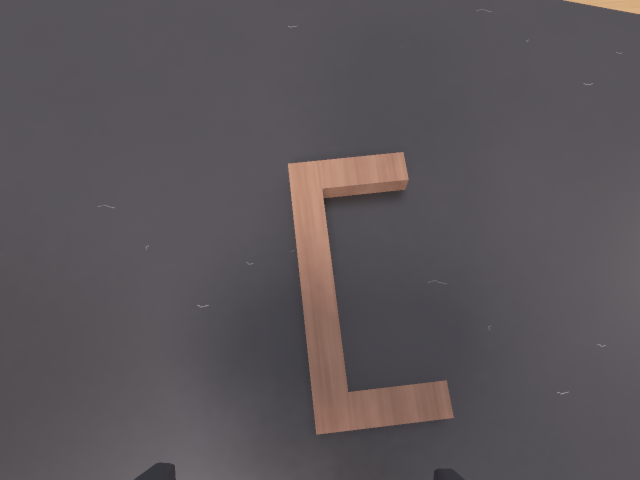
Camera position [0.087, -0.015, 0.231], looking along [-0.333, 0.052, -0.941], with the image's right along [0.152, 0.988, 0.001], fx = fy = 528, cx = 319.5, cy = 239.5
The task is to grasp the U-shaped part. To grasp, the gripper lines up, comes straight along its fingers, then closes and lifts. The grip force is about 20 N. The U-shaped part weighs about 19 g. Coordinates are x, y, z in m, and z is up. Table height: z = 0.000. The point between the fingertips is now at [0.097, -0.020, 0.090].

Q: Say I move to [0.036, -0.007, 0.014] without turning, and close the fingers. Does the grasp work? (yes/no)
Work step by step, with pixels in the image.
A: Open fingertips: [245, 297] and [395, 299]
Their height above the table: 0.014 m
Way in: clear.
Between the pads: nothing. They close 0.001 m short of it.
Answer: no
